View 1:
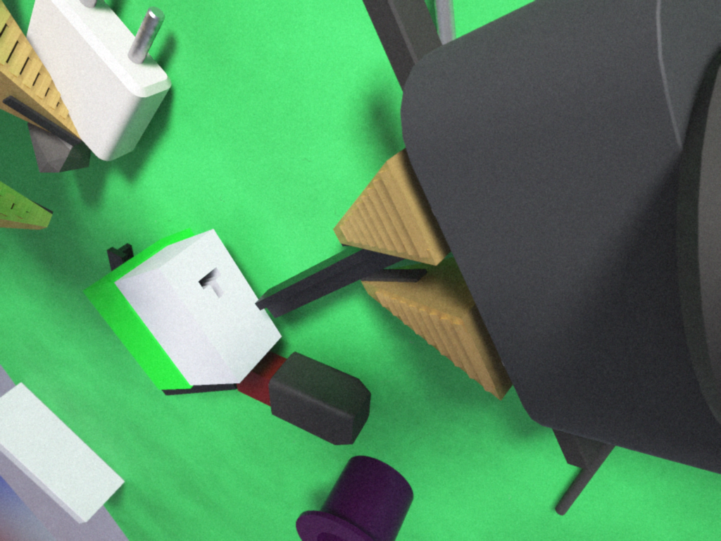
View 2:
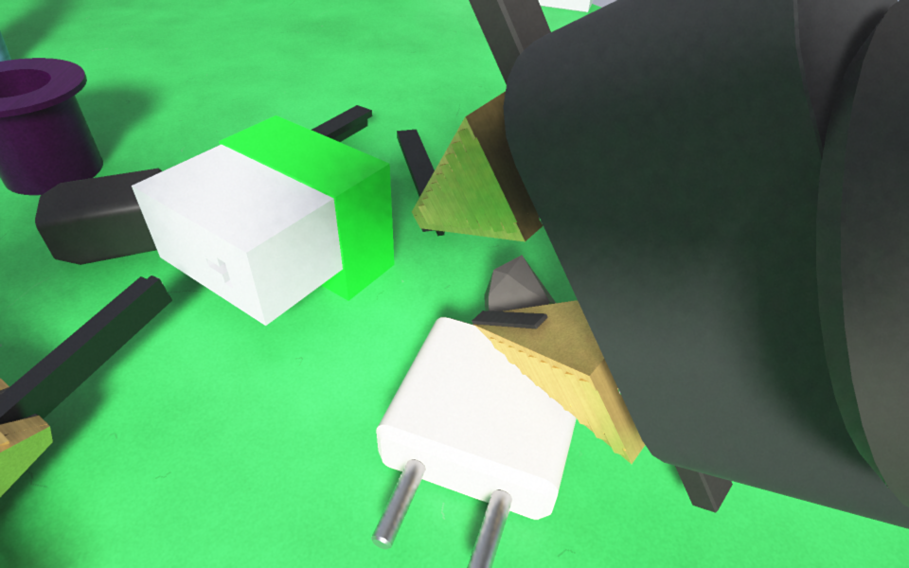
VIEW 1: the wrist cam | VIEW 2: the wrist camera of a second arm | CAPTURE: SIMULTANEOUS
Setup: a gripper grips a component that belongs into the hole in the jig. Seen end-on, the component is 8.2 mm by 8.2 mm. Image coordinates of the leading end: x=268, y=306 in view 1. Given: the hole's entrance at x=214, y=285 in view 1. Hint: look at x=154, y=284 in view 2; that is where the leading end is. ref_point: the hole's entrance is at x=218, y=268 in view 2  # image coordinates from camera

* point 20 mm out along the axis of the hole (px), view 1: x=255, y=274
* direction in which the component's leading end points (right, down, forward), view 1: [-0.73, 0.35, 0.59]
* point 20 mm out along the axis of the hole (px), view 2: x=144, y=314
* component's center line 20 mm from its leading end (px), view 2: x=89, y=341
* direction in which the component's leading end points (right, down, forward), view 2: [0.44, -0.67, 0.60]
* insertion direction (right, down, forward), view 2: [0.58, -0.54, 0.62]
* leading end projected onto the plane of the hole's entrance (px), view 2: x=189, y=264
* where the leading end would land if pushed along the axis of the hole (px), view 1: x=248, y=310
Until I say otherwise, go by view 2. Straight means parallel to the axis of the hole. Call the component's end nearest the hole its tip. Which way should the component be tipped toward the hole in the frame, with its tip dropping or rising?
dropping
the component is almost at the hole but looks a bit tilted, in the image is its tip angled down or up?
its tip is angled up.
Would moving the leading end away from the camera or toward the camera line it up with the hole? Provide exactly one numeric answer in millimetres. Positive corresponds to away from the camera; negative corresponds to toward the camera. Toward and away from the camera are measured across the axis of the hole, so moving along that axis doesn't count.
-14.3
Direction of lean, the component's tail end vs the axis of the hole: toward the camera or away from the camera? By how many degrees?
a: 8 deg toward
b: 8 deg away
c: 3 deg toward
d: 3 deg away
c
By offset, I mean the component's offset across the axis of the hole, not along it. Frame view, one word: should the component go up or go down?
down
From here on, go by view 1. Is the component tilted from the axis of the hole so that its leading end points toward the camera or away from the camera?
toward
